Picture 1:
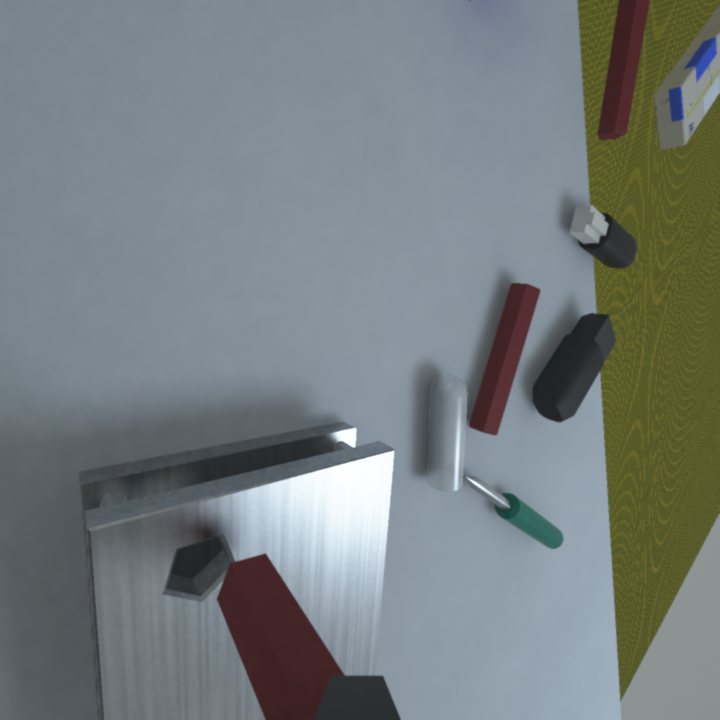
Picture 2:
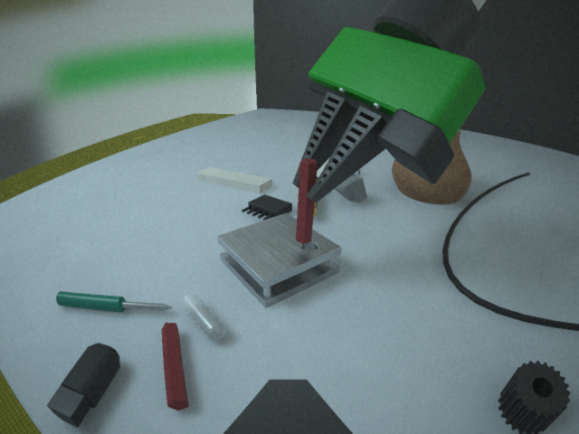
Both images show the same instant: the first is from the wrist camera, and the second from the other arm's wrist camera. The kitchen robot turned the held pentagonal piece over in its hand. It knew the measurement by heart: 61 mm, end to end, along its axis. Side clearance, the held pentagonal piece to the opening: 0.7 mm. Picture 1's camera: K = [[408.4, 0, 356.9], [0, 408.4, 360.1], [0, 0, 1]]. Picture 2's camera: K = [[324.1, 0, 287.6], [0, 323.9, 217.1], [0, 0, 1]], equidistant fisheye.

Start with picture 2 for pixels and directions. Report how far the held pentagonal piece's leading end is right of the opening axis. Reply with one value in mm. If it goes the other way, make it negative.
-4.9
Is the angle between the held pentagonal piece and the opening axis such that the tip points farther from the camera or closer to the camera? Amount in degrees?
Closer, 1 degree
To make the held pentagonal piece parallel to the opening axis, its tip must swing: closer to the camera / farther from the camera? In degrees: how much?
Farther, 1 degree
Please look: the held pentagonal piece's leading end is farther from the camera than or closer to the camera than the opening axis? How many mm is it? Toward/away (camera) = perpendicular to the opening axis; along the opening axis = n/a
Closer, 4.0 mm
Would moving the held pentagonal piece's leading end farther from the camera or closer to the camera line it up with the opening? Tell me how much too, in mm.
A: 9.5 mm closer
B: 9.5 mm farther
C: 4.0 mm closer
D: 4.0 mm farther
D
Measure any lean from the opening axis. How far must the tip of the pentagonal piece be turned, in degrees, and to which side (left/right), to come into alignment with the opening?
3 degrees, right
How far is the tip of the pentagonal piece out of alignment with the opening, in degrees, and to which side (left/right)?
3 degrees, left
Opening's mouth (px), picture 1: [201, 569]
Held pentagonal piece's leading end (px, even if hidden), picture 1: [246, 578]
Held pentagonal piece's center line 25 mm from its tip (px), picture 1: [301, 683]
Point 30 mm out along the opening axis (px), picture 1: [262, 691]
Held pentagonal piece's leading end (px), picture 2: [303, 240]
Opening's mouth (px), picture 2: [310, 246]
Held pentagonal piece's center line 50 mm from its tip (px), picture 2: [308, 175]
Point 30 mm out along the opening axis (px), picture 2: [310, 210]
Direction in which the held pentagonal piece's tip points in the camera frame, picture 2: [-0.04, 0.90, 0.44]
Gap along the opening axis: 7.5 mm
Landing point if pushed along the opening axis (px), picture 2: [303, 249]
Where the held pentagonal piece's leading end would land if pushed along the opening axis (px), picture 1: [232, 557]
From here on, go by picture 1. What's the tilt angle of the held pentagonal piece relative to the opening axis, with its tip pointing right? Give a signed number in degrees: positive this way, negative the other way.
3
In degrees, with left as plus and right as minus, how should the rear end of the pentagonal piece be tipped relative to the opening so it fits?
-3°
